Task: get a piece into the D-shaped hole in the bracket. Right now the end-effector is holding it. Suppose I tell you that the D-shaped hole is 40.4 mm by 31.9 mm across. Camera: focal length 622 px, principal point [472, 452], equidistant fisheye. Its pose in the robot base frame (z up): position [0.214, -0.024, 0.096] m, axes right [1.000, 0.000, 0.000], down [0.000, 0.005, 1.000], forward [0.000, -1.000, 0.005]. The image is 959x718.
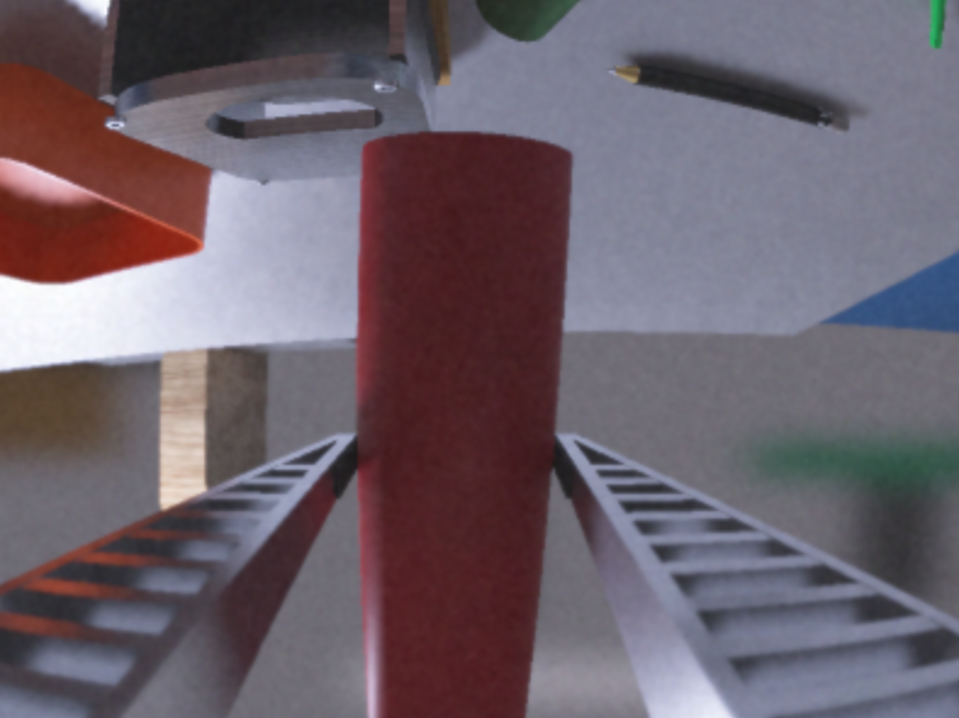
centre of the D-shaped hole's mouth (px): [294, 121]
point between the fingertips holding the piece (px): [455, 447]
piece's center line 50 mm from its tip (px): [457, 406]
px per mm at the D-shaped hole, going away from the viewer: 1.2
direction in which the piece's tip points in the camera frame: [0.04, -0.95, -0.31]
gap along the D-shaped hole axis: 12.9 mm
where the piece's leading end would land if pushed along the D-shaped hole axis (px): [467, 89]
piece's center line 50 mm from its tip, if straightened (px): [467, 408]

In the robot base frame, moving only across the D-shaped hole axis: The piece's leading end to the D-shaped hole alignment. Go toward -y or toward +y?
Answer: -y

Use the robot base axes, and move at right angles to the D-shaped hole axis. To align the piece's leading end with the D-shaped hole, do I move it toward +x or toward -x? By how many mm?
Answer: -x, 38.8 mm

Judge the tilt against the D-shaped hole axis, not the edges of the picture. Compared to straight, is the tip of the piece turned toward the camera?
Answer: Yes

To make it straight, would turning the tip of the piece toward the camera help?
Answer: No

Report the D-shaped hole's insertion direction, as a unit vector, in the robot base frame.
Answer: [0.00, 0.27, -0.96]

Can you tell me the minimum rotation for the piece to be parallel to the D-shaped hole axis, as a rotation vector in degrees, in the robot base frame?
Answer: [-2, 2, 1]

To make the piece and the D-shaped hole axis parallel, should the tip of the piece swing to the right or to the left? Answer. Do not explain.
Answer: left

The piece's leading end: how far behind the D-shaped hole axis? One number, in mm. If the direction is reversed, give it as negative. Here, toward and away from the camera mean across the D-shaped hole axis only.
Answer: -23.8

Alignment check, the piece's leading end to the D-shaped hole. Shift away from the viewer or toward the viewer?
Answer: away
